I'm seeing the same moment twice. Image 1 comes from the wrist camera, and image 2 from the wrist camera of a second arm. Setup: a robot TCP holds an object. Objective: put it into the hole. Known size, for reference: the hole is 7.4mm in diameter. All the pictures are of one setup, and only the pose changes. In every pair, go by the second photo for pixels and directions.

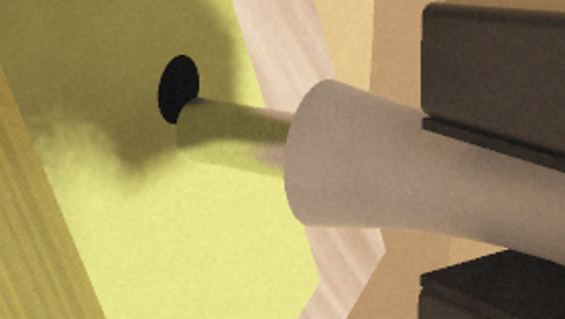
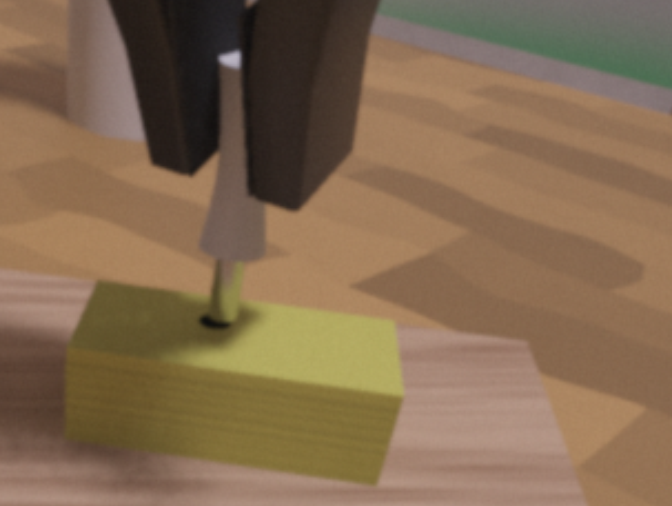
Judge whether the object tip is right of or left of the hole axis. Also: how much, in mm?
2 mm right

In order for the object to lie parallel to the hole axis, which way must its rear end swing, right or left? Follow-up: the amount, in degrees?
0°
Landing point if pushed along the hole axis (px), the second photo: (220, 330)
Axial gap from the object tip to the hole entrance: 4 mm

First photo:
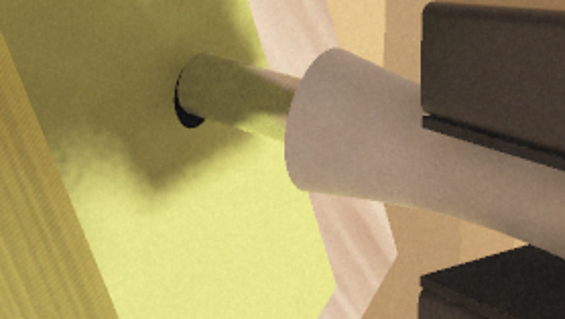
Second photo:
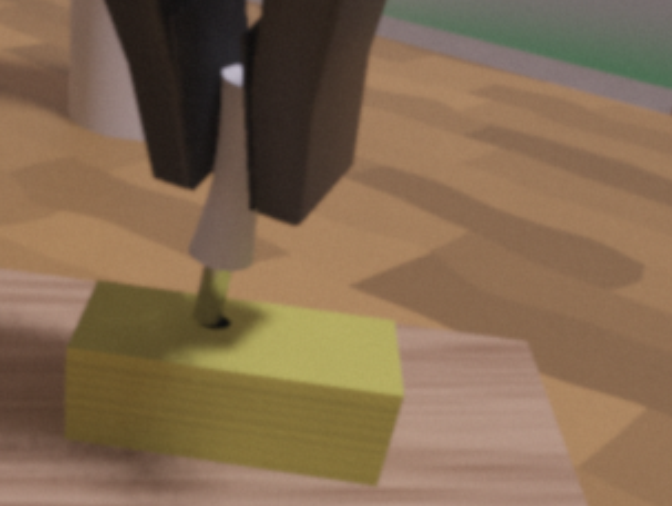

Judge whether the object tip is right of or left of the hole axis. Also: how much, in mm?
2 mm left

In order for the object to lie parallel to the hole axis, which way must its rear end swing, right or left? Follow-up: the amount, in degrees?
5° left
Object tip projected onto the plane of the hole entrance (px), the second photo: (206, 321)
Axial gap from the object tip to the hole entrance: 1 mm

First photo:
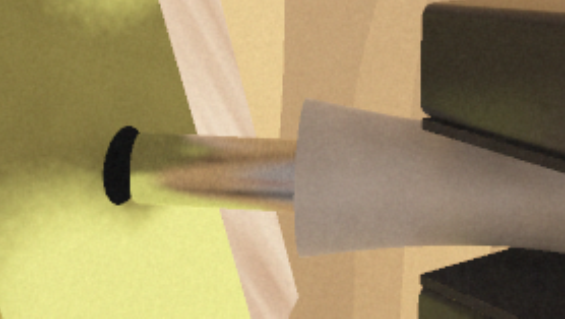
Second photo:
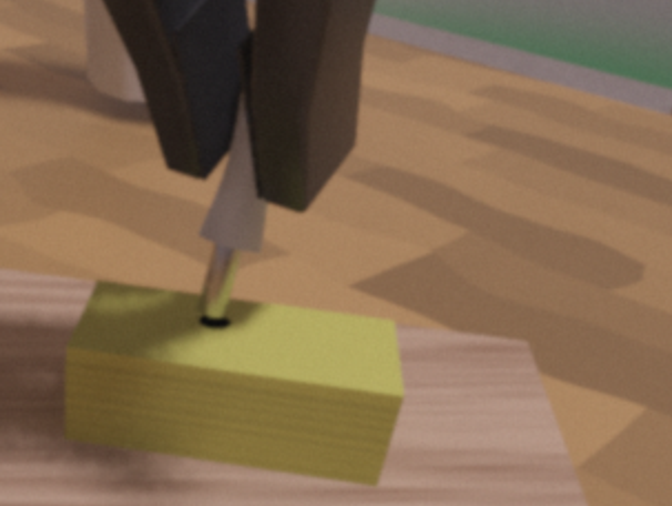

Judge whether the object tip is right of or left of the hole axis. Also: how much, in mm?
1 mm left

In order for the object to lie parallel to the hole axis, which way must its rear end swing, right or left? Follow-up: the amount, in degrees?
8° left
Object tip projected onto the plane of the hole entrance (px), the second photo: (208, 323)
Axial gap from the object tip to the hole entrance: 3 mm
